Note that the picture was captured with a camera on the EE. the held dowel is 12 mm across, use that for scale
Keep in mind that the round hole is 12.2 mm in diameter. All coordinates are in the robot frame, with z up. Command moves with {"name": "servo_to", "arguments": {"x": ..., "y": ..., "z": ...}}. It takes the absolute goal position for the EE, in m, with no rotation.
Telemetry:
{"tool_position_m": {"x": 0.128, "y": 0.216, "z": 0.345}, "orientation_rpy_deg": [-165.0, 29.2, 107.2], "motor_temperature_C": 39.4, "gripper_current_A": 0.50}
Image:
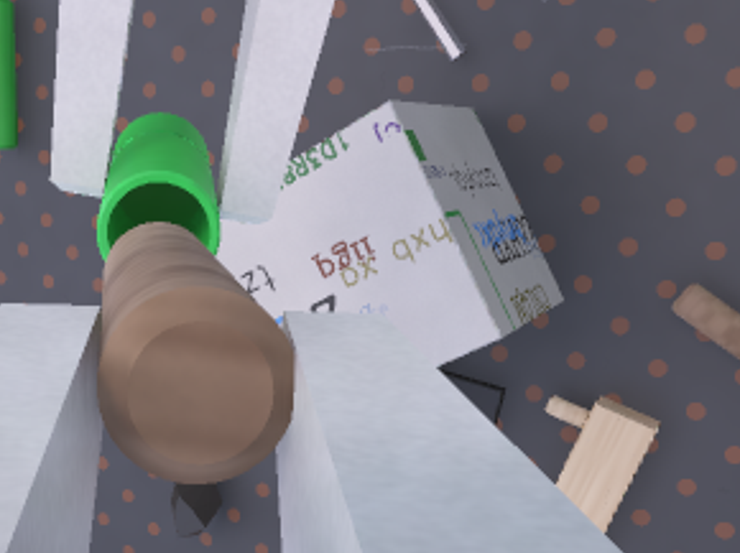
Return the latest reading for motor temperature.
39.4 C
